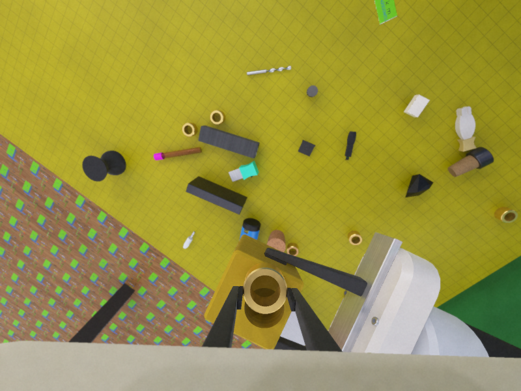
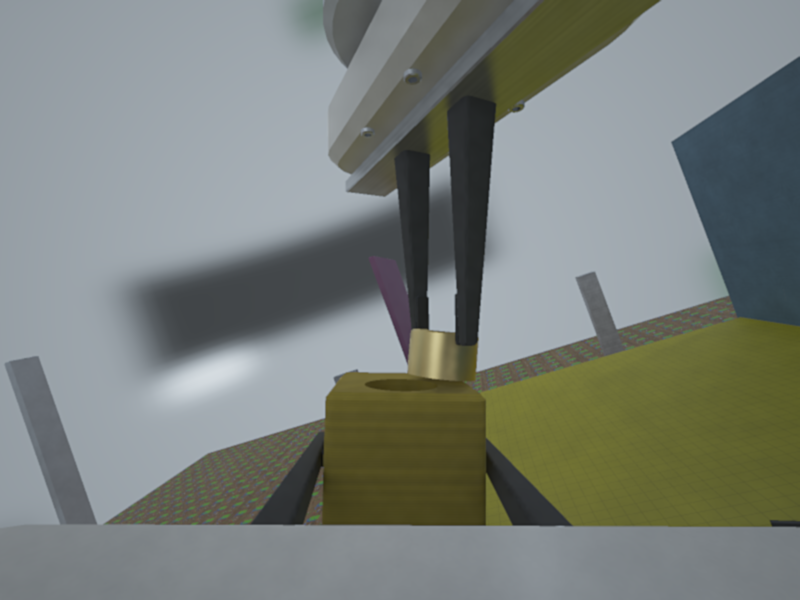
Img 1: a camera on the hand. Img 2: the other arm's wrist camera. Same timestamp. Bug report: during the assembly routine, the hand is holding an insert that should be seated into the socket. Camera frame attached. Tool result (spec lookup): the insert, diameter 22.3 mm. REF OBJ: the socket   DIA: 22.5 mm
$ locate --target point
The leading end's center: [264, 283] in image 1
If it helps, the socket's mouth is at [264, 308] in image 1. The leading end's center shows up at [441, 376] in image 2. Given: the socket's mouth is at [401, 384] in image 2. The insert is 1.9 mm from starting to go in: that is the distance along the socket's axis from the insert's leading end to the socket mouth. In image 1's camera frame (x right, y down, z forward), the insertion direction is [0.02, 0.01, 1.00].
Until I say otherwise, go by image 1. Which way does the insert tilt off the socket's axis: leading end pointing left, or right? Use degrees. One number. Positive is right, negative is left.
0
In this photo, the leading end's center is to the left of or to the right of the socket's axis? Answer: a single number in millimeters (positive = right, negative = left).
0.7
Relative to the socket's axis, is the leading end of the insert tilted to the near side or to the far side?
far side
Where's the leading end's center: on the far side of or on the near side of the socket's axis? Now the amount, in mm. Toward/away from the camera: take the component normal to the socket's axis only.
near side, 14.7 mm
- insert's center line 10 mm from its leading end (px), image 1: [264, 288]
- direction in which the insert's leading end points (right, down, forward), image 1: [0.02, 0.10, 0.99]
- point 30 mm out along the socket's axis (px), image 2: [402, 287]
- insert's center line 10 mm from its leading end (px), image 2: [443, 345]
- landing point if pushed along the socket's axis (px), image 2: [440, 381]
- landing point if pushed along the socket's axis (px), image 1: [264, 281]
